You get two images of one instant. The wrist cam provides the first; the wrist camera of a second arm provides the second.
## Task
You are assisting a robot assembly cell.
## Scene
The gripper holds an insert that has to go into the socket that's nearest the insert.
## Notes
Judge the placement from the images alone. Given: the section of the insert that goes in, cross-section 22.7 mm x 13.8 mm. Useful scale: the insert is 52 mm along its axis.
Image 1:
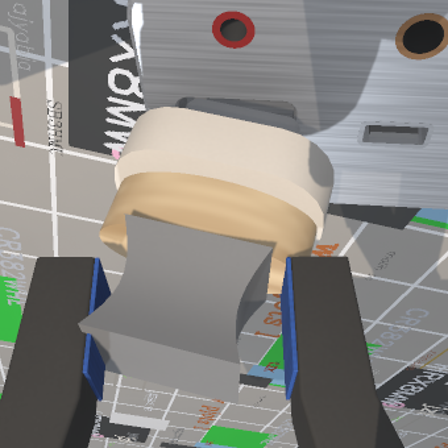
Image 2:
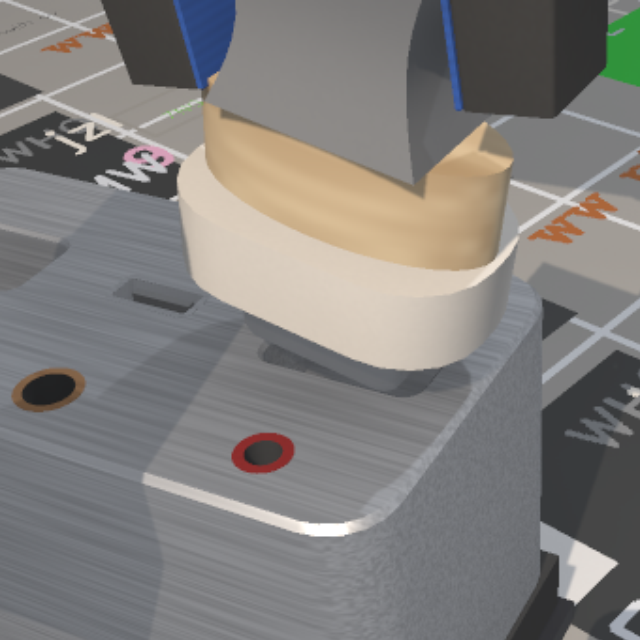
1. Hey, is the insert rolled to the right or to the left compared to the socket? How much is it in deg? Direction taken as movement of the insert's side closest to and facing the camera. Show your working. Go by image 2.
Across its tip, its midline runs from (271, 303) to (415, 367)
Matched to the socket, that would run from (269, 304) to (417, 365)
So it's rolled about 2° to the left
Answer: Left, 2°
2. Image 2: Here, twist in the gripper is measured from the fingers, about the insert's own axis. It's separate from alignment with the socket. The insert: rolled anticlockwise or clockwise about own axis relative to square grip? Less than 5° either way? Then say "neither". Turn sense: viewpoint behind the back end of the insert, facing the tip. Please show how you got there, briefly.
Across its tip, its midline runs from (271, 303) to (415, 367)
Square in the fingers, that would run from (271, 303) to (415, 367)
So it's rolled about 0°
Answer: neither
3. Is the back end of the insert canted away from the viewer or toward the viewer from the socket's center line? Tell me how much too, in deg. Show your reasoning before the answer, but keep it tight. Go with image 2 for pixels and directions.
If it were straight, the insert would be seen about 56° from end-on
It's seen about 51° from end-on
Its back end leans 56 - 51 = 5° toward the viewer, so its tip points away from the viewer
Answer: Toward, 5°
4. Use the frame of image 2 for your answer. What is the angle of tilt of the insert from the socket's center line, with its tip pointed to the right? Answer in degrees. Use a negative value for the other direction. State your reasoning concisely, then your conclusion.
Tip at (342, 334)
30 mm back along its center line: (352, 117)
If it were straight, that would be at (311, 105)
The difference has a component of 38.8 px to the right
At about 9.21 px/mm, that's 38.8 / 9.21 = 4.2 mm
Its back end leans asin(4.2 / 30) = 8° that way, so its tip points to the left
Answer: -8
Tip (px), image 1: (243, 131)
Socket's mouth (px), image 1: (236, 127)
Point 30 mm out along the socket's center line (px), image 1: (222, 251)
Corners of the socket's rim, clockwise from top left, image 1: (176, 98), (295, 103), (290, 153), (183, 148)
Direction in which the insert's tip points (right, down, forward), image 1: [0.25, -0.86, 0.45]
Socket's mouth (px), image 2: (359, 346)
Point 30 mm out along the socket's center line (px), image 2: (331, 121)
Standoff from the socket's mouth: 2.0 mm
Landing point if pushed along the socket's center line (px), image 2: (344, 347)
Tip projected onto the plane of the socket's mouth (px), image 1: (244, 124)
